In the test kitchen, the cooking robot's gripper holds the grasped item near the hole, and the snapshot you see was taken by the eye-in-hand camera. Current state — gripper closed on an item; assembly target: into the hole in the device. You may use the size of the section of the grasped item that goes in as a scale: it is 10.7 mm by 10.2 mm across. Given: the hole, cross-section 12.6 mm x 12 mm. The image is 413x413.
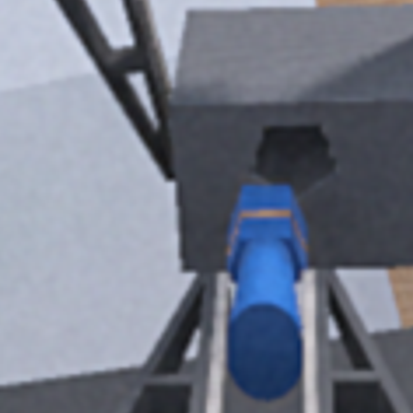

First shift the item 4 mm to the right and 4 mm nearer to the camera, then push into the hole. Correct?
Yes. It's already straight, so go ahead.
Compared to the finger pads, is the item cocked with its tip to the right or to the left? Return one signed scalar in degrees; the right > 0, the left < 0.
0
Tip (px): (267, 211)
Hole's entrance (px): (294, 160)
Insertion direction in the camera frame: [-0.01, -0.40, 0.92]
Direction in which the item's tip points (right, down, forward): [-0.01, -0.42, 0.91]
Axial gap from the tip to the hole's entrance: 9 mm
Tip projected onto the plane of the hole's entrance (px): (268, 181)
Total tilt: 1 degree
